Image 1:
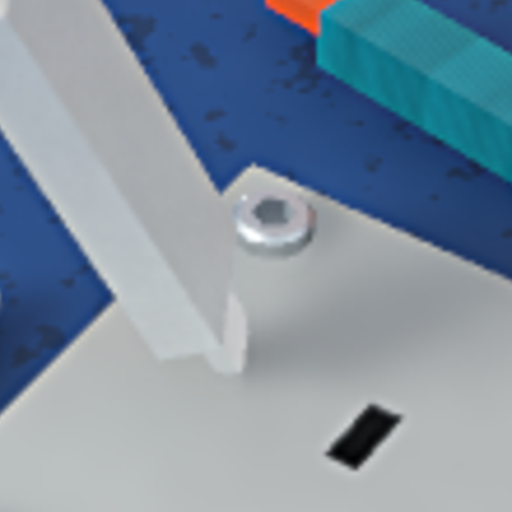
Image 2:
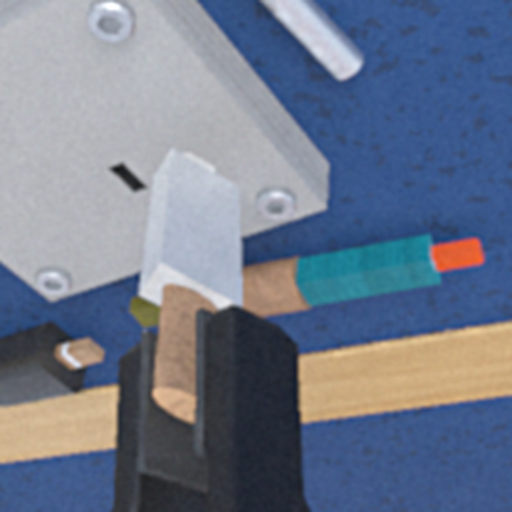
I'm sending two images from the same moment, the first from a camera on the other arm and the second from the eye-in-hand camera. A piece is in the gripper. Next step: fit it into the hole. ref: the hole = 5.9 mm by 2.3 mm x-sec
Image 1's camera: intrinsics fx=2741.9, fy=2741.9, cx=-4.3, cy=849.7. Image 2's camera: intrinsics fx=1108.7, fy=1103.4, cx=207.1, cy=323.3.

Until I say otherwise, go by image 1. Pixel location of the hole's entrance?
[364, 436]
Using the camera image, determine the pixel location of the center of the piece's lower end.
[237, 353]
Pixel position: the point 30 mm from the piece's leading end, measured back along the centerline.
[58, 74]
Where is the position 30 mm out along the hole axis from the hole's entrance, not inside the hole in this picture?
[401, 97]
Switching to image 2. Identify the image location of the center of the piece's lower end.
[197, 161]
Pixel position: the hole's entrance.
[128, 177]
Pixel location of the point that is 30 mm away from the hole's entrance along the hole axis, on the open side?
[98, 345]
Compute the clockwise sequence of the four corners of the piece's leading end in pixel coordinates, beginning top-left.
[188, 151], [210, 164], [206, 170], [184, 158]
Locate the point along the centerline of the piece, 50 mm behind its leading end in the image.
[189, 345]
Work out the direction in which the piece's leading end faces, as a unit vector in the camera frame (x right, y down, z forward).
[0.01, -0.52, 0.86]
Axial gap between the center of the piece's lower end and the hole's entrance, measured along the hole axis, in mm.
0.7 mm
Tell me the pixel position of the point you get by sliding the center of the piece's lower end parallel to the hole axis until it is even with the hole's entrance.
[197, 158]
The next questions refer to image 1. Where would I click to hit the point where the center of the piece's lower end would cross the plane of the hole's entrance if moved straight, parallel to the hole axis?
[237, 359]
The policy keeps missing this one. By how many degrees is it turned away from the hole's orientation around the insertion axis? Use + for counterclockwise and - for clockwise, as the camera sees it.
26°
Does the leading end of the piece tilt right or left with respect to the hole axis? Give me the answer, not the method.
Right
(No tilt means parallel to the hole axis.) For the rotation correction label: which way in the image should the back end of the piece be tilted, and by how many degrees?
Right, 25°
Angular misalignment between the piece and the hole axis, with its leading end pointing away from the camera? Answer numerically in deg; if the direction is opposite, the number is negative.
8
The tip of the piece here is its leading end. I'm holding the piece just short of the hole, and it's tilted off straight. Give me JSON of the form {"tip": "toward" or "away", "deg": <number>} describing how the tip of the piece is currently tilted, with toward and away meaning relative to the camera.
{"tip": "away", "deg": 8}
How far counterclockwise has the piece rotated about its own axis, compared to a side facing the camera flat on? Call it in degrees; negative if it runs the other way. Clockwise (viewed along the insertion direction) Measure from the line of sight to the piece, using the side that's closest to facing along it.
-31
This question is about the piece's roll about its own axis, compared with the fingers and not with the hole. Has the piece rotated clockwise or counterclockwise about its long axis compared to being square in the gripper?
Counterclockwise
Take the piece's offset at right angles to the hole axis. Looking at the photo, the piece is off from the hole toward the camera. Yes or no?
No
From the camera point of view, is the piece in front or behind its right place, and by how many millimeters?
Behind, 6.9 mm
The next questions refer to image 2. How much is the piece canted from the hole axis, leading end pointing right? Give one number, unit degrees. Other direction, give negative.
-1
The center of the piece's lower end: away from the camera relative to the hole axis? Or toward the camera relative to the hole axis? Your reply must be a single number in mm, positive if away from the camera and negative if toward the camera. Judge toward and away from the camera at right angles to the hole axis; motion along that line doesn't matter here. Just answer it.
-6.8
